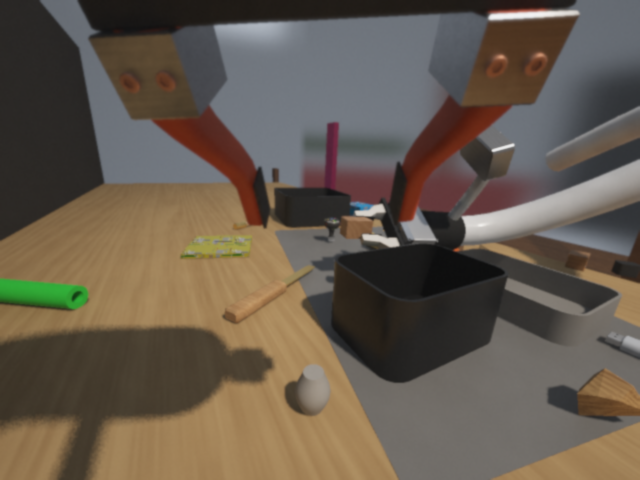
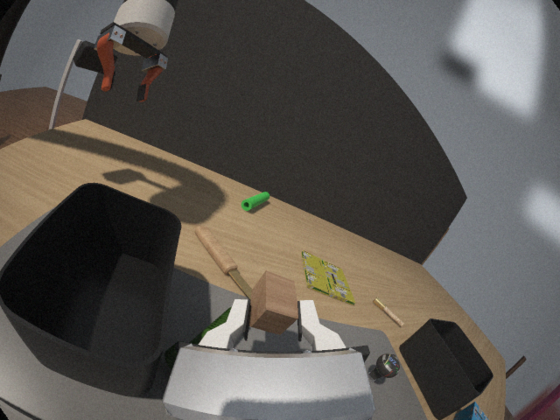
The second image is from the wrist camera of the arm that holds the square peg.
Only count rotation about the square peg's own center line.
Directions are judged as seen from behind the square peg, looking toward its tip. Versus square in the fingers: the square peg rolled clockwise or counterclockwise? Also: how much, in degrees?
Clockwise, 31 degrees
